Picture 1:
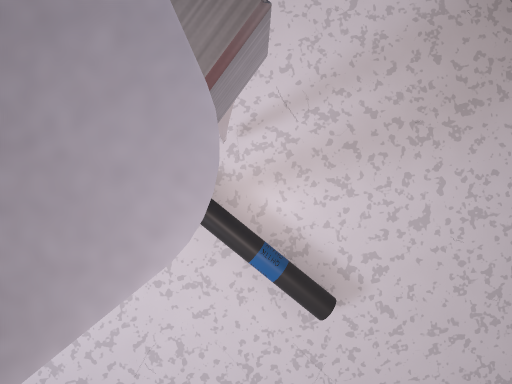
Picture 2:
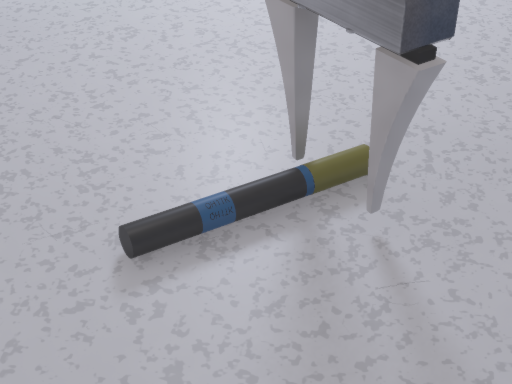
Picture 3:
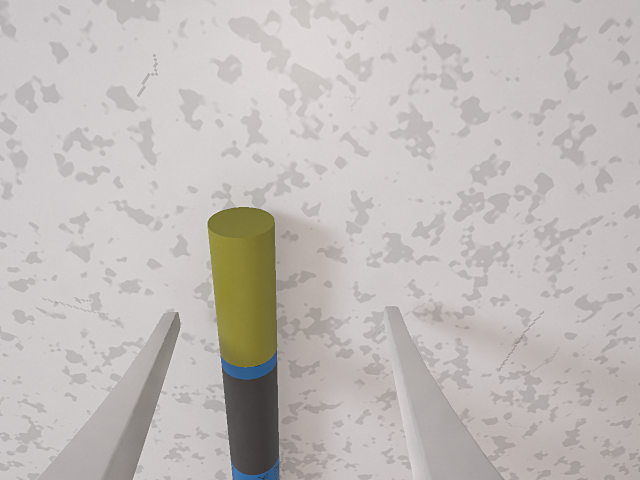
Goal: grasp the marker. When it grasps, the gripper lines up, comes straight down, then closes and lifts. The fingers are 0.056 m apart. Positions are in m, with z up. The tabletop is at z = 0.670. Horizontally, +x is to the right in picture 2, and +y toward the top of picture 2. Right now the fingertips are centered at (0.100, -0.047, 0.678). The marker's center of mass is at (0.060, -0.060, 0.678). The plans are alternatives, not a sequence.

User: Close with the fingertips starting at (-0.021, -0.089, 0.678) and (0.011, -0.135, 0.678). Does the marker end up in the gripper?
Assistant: No

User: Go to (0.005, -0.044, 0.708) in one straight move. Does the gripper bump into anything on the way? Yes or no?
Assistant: No

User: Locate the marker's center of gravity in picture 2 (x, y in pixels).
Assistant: (256, 196)

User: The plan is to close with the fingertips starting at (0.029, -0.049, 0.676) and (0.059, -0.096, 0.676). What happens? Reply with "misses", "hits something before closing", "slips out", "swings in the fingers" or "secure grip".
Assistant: secure grip

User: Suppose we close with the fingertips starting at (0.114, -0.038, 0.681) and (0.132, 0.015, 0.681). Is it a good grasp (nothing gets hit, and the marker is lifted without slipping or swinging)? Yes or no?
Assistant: No

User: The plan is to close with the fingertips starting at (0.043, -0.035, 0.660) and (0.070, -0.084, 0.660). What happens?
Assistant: A finger hits the table on the way in.

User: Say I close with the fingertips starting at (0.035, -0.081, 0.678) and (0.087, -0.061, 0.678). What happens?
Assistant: A finger hits the marker on the way in.

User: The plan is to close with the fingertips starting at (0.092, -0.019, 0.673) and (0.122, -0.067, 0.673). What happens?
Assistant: It's held firmly, and lifts cleanly.

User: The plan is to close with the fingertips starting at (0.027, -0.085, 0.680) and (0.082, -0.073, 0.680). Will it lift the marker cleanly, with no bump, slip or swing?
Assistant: No.
